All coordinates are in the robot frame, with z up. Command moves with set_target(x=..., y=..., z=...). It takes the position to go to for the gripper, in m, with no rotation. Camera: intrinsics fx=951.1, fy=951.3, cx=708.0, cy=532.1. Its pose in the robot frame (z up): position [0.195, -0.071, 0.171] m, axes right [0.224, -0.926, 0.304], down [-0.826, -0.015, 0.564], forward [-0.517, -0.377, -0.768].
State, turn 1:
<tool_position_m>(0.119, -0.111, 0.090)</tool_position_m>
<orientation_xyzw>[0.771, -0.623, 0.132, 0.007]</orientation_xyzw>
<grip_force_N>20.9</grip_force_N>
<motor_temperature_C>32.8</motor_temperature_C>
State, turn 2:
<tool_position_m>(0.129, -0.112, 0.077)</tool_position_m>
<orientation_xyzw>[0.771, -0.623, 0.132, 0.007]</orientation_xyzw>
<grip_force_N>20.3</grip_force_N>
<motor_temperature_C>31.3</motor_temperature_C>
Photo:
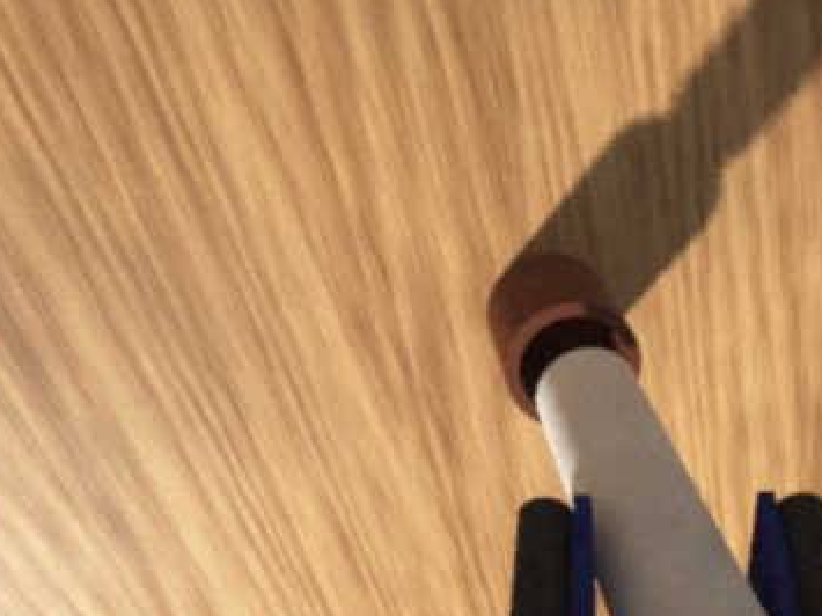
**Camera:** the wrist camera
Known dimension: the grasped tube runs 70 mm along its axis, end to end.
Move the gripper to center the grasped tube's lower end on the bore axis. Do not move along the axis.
set_target(x=0.128, y=-0.112, z=0.077)
